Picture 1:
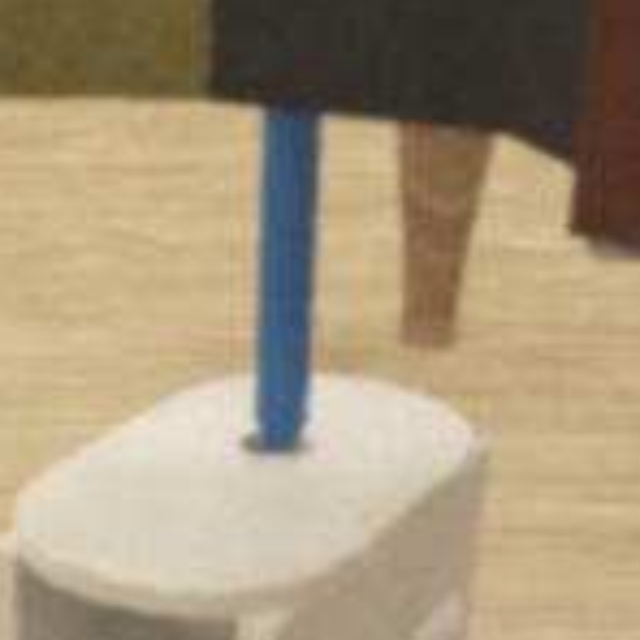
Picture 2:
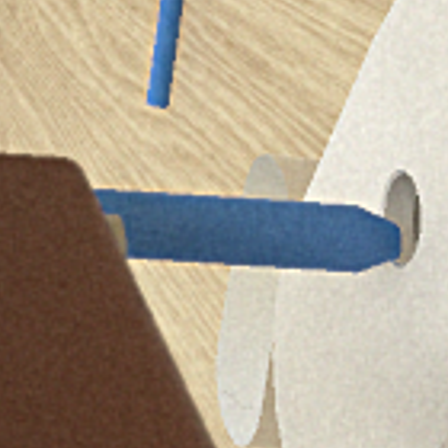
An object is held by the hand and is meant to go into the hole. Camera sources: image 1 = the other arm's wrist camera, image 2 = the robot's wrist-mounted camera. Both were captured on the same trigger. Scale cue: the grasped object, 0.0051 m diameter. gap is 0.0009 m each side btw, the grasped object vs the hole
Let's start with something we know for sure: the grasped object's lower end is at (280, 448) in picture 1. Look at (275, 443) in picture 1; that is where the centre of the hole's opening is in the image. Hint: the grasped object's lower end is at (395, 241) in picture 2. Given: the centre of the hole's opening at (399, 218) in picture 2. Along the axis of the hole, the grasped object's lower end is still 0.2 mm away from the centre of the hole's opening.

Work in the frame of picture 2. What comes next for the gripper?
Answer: Swing the object's tail end 2.3° toward the top of the picture, pivoting on its tip. Shift the object 1.8 mm toward the top of the picture. Then push it straight in.

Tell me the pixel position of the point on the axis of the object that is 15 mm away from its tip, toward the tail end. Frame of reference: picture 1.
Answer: (285, 295)

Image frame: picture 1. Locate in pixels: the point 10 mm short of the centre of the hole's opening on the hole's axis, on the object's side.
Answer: (280, 342)

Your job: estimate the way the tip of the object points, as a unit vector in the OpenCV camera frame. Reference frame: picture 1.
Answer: [0.02, 0.89, 0.46]

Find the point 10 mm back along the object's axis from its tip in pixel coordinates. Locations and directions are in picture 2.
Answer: (266, 233)

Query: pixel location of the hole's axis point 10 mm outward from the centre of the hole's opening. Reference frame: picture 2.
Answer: (272, 204)

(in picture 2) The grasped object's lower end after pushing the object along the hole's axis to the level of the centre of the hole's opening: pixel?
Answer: (398, 241)

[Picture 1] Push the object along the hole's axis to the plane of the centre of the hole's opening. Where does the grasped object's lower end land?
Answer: (279, 450)

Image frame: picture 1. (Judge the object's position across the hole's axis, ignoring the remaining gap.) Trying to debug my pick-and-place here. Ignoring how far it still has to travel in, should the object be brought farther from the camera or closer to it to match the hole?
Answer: Farther

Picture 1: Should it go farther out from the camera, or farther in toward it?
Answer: Farther out from the camera, 1.7 mm.

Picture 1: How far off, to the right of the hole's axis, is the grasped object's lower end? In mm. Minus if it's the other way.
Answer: +0.4
